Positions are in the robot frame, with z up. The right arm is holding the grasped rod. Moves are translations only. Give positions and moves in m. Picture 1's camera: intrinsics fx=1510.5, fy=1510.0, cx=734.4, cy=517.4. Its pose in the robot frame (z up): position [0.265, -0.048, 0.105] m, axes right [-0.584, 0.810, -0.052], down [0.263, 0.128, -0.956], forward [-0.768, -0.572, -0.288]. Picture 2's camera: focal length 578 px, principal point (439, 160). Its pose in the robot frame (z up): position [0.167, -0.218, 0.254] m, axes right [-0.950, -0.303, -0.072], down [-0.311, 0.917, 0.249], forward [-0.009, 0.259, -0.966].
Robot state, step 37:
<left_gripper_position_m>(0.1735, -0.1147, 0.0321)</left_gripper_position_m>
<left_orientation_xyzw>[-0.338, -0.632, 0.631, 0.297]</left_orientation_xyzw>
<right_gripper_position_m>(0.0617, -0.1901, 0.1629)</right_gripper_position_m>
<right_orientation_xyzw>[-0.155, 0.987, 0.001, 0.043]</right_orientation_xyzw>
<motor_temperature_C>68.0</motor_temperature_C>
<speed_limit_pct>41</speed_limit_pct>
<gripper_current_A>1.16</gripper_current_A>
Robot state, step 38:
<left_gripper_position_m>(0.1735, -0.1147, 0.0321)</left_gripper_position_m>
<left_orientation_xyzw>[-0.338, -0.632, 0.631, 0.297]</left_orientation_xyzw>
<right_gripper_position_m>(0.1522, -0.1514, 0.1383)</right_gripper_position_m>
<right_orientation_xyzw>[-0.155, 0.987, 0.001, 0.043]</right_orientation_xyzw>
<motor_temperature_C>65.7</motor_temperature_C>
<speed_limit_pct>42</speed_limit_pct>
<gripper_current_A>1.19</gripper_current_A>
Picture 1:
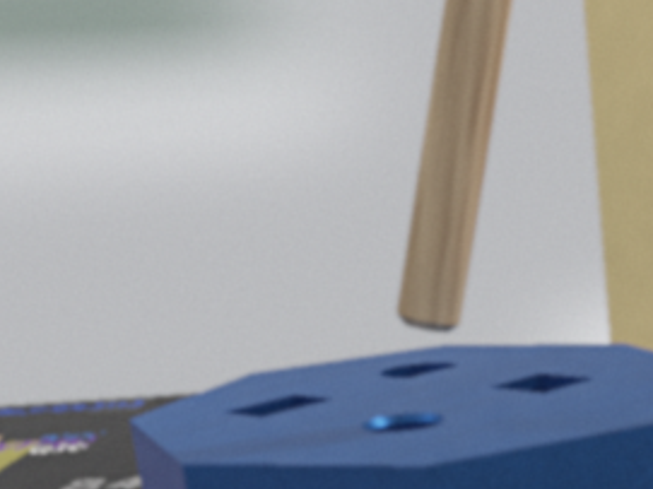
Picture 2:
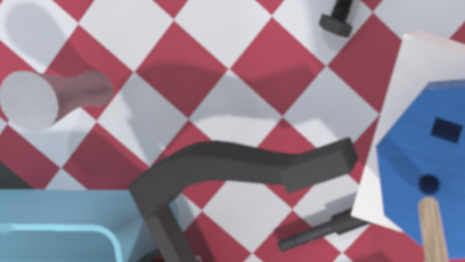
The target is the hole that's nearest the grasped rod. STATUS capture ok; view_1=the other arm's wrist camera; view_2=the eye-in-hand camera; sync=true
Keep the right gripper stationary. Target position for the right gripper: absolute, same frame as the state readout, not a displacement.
(0.1522, -0.1514, 0.1383)

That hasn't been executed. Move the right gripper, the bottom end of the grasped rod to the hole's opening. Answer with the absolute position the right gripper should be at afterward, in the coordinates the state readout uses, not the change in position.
(0.1538, -0.1545, 0.1291)
